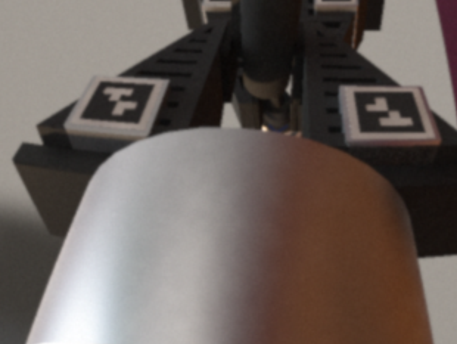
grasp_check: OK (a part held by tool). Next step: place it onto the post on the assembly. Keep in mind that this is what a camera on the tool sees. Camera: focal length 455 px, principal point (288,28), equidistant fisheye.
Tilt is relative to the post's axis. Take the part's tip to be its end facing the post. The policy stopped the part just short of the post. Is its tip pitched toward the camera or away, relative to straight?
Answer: Its tip is pitched toward the camera.
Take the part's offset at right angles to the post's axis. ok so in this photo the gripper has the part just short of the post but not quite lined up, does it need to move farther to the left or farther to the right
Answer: farther to the right
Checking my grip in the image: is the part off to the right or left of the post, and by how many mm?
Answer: Left, 1.7 mm
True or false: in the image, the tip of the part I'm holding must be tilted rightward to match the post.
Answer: True
